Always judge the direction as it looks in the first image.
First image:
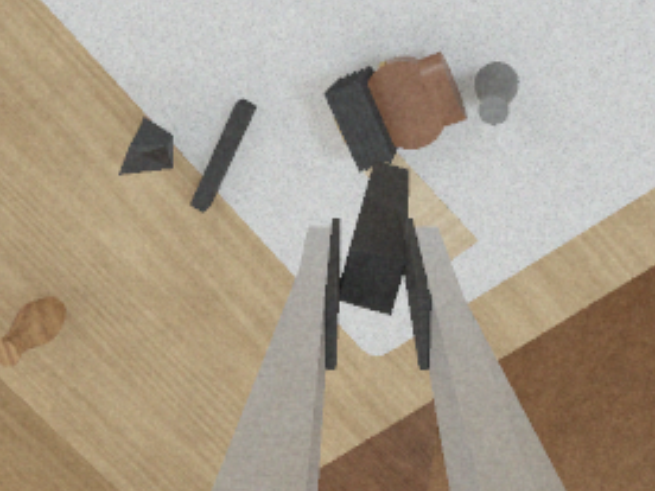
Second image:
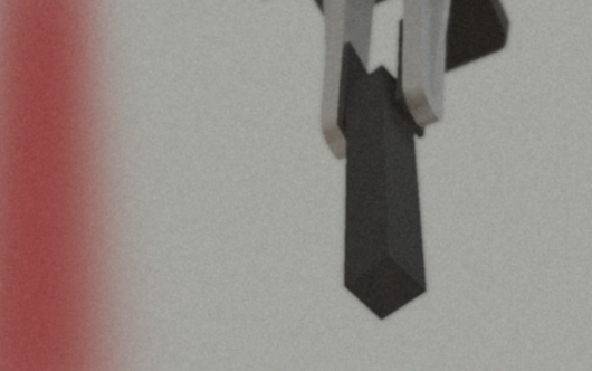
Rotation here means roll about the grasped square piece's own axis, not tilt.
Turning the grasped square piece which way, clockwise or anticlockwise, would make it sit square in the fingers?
Anticlockwise
